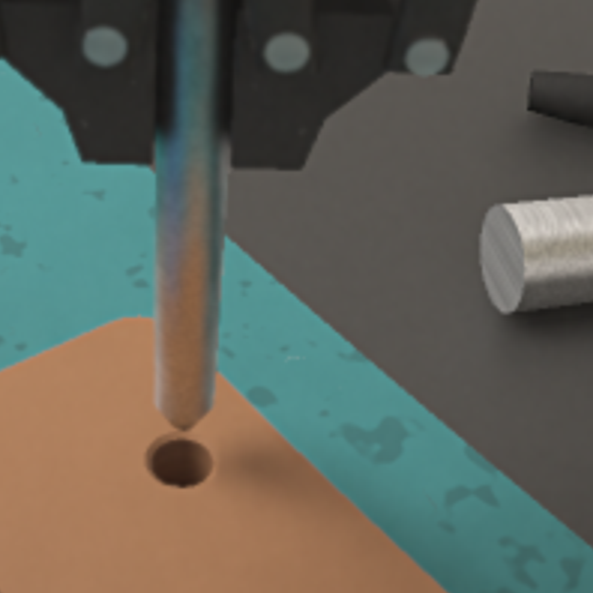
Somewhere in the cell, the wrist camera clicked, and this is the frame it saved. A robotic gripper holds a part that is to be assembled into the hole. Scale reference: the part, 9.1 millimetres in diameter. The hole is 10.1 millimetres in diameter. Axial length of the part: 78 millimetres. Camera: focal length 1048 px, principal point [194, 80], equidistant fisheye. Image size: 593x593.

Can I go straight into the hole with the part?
Yes. It's lined up and straight, so guide it straight in.
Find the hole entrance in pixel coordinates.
[182, 459]
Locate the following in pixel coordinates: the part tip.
[183, 421]
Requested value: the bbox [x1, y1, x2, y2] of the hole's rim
[150, 435, 213, 484]
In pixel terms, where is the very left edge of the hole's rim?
[150, 458]
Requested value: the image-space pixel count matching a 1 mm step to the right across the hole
6.2
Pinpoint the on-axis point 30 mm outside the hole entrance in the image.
[186, 329]
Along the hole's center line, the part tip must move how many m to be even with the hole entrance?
0.0098 m
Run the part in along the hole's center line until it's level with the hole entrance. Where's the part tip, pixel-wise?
[182, 459]
